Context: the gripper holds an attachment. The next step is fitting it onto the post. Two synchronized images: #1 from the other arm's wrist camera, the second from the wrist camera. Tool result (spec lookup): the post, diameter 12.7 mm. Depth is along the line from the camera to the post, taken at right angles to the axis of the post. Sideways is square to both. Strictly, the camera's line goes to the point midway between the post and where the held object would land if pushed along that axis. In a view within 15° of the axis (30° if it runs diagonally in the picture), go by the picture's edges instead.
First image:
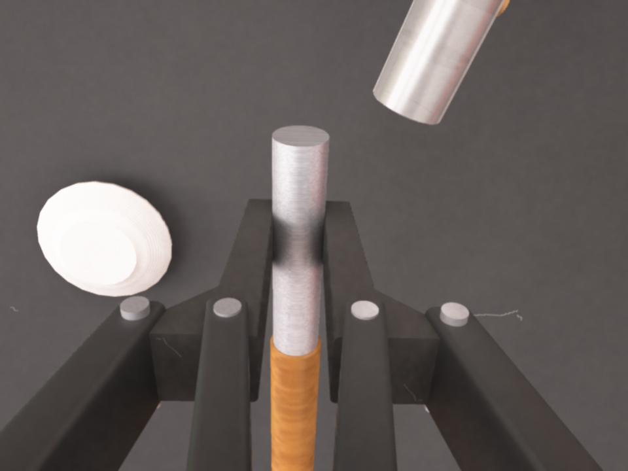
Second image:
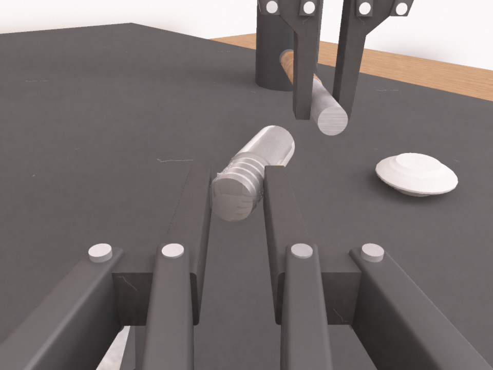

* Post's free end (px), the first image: (300, 135)
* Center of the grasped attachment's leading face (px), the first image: (406, 106)
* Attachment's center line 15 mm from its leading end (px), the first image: (436, 44)
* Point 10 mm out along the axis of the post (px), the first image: (301, 90)
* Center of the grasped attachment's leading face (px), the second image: (274, 145)
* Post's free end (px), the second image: (332, 121)
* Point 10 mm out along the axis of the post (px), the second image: (337, 128)
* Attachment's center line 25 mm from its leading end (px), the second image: (258, 165)
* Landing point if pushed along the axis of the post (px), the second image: (273, 141)
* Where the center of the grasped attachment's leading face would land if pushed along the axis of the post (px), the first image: (403, 124)
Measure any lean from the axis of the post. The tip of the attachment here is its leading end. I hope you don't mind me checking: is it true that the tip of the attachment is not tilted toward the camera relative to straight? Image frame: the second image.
Yes
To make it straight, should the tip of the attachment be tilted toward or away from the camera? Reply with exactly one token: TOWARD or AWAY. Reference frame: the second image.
TOWARD
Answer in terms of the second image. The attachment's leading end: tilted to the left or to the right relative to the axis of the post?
Right
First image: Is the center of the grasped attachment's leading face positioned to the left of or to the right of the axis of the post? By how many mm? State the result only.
23.2 mm right
